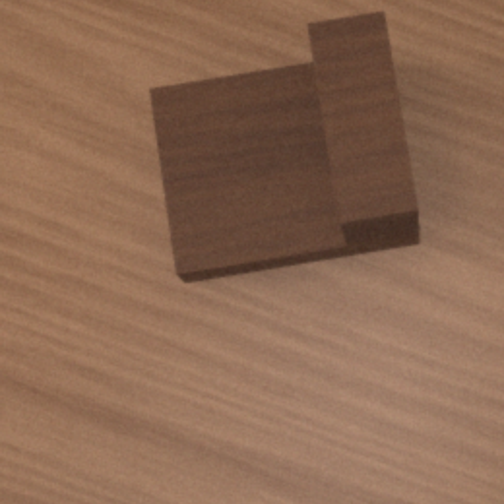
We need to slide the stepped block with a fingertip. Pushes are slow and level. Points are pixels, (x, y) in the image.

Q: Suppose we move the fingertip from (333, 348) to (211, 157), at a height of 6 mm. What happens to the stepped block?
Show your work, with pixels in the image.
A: In the image, it goes mostly up.
The center of mass is at (315, 154). Projected to the push's height, it's at (318, 163).
The push's line passes left of the center of mass.
Pushing up, left of the center of mass, turns it clockwise.
Answer: It slides, and turns clockwise by about 45° (seen from above).
